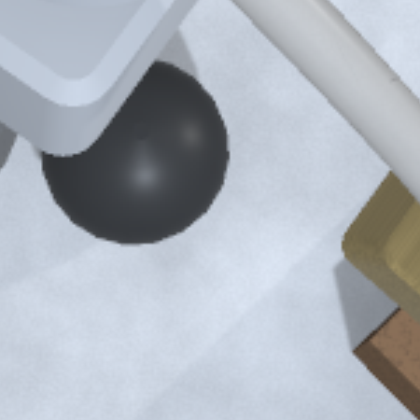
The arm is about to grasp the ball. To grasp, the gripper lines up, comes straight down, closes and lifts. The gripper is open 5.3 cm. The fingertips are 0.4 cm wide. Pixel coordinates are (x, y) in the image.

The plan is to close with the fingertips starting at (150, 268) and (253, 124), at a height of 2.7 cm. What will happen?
A finger catches its edge, and pushes it aside.
